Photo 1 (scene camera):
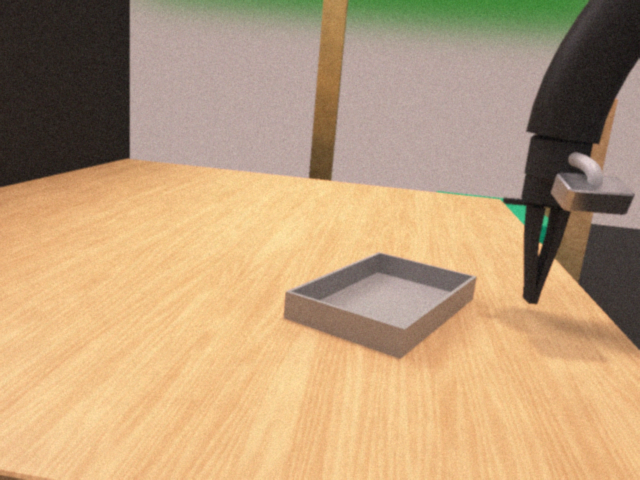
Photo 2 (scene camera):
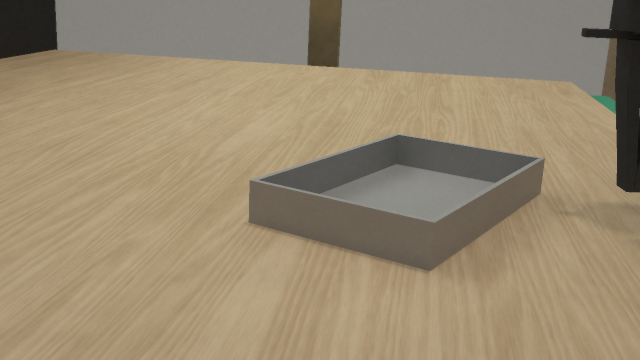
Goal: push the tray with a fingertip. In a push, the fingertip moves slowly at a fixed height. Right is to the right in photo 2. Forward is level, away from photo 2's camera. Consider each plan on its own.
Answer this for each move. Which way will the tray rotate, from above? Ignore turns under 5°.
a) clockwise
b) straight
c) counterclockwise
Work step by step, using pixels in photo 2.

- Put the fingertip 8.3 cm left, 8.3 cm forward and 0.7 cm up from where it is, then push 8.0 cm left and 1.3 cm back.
Center of mass: (409, 196)
Path: (495, 150) to (405, 150)
Looking along the push, its line passes 7.9 cm right of the center of mass.
Pushing on the right turns it counterclockwise.
Answer: c

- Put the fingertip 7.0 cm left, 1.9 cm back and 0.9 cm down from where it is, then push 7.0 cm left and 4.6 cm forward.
Center of mass: (409, 196)
Path: (542, 203) to (437, 182)
Looking along the push, its line passes 4.5 cm right of the center of mass.
Pushing on the right turns it counterclockwise.
Answer: c

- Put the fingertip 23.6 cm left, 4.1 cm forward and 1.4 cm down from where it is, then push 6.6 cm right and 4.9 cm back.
Center of mass: (409, 196)
Path: (317, 178) to (405, 199)
The line of the push goes through the center of mass.
That leaves almost no lever to turn it.
Answer: b

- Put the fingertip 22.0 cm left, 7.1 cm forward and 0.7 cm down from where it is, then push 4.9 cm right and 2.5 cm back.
Center of mass: (409, 196)
Path: (336, 162) to (396, 172)
Looking along the push, its line passes 4.8 cm left of the center of mass.
Pushing on the left turns it clockwise.
Answer: a

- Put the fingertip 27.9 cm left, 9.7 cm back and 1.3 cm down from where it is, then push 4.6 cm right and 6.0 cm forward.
Center of mass: (409, 196)
Path: (249, 232) to (322, 206)
Looking along the push, its line passes 3.5 cm left of the center of mass.
Pushing on the left turns it clockwise.
Answer: a
